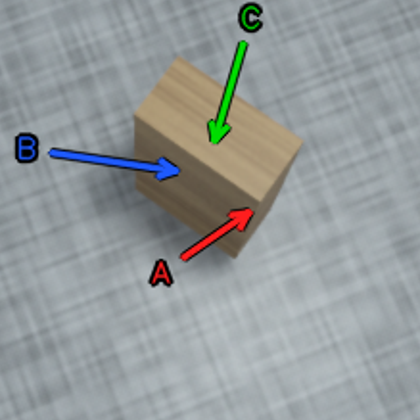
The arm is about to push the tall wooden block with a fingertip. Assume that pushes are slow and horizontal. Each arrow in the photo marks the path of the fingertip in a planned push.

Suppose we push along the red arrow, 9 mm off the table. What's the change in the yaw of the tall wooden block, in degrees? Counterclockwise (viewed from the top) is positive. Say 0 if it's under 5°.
21
